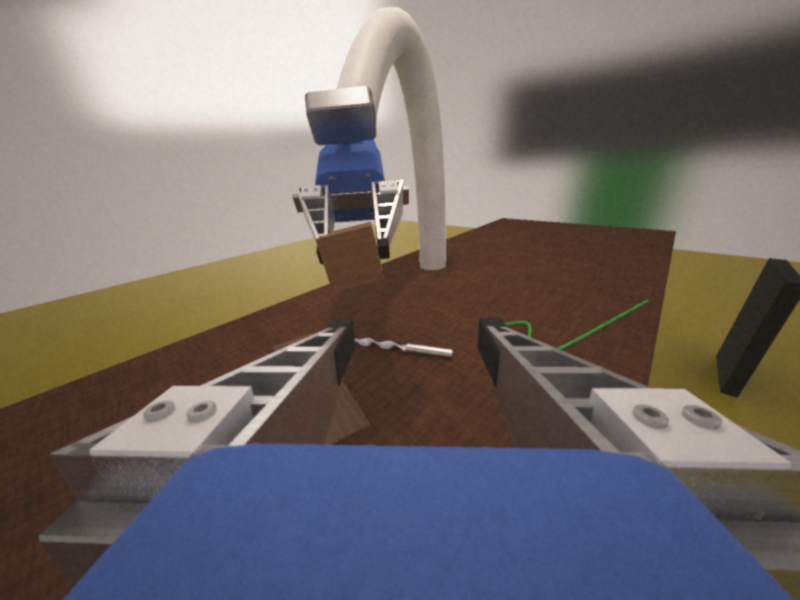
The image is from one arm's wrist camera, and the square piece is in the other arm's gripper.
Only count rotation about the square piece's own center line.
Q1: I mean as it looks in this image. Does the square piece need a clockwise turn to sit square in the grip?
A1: Yes
